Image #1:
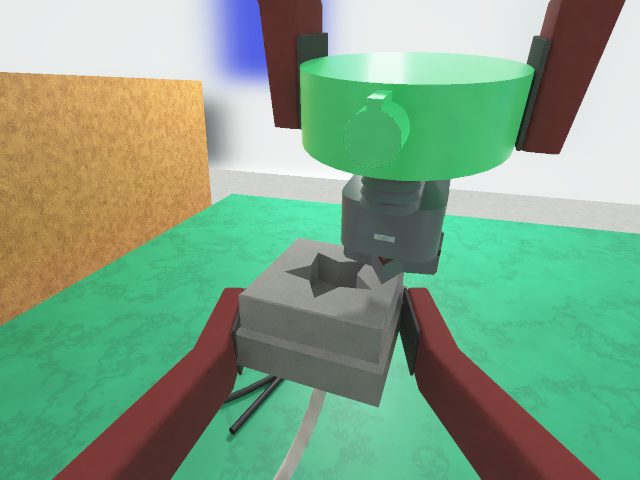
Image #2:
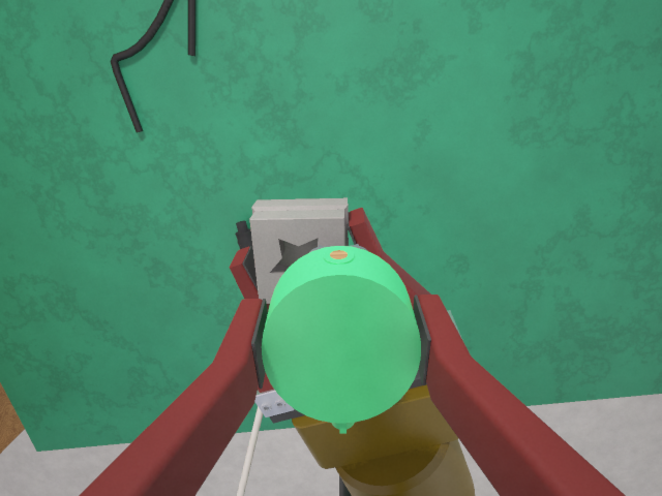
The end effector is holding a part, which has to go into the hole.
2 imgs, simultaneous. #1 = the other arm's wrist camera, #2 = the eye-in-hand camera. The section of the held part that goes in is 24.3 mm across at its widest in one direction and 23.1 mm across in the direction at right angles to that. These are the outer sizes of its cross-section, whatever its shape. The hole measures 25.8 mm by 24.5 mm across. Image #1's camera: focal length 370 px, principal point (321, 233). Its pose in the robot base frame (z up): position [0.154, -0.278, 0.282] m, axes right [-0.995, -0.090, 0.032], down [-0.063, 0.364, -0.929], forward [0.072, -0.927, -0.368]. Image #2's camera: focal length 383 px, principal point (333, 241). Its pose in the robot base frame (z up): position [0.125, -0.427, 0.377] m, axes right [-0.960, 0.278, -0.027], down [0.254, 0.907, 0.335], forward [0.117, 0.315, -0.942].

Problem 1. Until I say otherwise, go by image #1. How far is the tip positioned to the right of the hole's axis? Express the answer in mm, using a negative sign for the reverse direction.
16.2
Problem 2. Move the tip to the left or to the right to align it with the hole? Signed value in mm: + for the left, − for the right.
16.2
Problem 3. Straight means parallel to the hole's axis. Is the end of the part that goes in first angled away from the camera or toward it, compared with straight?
away
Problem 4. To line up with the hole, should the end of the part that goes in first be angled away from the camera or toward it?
toward
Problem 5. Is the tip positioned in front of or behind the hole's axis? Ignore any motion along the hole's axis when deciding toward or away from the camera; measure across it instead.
In front
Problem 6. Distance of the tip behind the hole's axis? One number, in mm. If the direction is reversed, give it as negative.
-1.8
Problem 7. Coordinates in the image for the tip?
(390, 258)
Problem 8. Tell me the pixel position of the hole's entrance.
(331, 273)
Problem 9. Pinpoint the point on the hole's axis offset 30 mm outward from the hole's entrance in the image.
(334, 170)
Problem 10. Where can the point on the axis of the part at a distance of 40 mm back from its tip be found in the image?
(408, 104)
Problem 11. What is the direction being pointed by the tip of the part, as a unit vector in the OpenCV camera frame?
[0.00, 0.86, 0.51]
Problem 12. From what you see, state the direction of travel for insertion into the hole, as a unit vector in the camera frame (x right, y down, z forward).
[-0.02, 0.91, 0.41]
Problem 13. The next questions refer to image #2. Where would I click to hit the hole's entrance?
(299, 263)
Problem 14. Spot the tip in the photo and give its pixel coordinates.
(339, 266)
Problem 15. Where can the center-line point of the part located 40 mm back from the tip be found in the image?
(340, 337)
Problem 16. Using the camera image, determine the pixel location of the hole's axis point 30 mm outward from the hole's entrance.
(290, 300)
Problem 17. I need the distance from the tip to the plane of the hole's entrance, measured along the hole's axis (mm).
7.3 mm
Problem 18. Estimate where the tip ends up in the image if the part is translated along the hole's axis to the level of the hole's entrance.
(339, 258)
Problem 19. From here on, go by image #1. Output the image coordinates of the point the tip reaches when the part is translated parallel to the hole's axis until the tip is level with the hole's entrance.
(388, 281)
